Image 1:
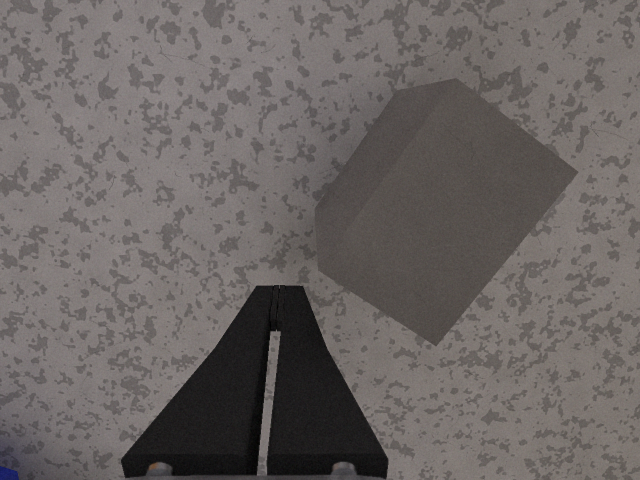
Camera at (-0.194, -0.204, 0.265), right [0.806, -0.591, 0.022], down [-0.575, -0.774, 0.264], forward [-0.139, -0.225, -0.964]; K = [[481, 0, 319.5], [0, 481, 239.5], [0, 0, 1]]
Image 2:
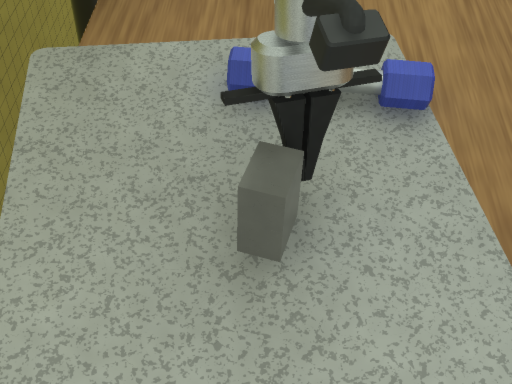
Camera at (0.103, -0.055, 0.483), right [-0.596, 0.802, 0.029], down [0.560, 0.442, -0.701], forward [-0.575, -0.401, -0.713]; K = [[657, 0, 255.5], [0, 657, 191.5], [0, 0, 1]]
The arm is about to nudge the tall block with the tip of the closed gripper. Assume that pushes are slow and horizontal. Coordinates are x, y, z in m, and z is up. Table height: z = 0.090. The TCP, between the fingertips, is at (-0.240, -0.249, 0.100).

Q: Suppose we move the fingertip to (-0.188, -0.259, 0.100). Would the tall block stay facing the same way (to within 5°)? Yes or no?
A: No

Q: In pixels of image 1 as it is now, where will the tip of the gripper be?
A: (416, 229)

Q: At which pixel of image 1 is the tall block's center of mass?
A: (412, 195)

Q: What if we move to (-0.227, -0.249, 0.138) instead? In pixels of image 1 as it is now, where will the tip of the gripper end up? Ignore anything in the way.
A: (310, 310)

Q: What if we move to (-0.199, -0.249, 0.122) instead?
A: (382, 239)

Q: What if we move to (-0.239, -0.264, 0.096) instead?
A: (309, 314)

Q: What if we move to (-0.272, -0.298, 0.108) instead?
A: (291, 441)
